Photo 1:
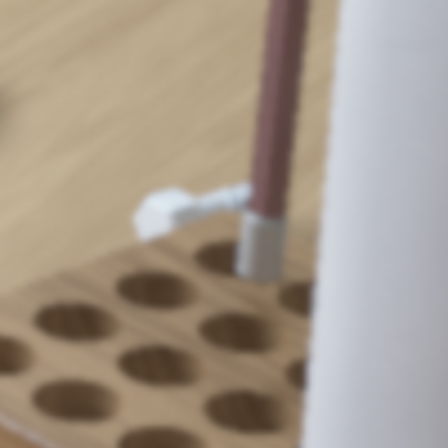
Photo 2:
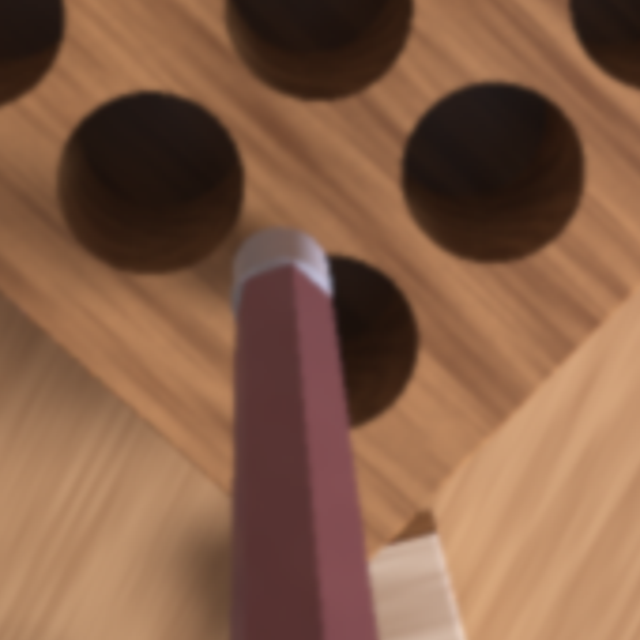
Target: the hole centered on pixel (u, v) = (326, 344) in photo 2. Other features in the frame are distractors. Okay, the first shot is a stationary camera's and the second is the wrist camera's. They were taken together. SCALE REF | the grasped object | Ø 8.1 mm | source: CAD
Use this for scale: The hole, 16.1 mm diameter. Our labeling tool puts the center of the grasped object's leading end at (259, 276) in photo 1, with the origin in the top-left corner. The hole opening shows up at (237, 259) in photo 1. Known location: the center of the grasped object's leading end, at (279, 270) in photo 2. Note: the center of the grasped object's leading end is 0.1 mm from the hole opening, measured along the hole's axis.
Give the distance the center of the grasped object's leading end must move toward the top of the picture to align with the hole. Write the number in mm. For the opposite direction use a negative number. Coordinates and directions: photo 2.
-6.7
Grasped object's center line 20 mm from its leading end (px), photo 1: (270, 176)
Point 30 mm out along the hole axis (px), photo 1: (253, 109)
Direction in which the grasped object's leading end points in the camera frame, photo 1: [-0.05, 0.87, 0.50]
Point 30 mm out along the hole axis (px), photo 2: (340, 454)
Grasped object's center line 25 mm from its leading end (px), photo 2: (284, 350)
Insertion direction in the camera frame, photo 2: [-0.07, -0.16, 0.98]
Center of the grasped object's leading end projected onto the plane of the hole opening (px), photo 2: (279, 269)
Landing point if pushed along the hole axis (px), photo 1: (259, 277)
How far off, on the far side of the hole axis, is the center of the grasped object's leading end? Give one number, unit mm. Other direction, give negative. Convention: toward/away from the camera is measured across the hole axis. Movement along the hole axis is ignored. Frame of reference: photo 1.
-6.4
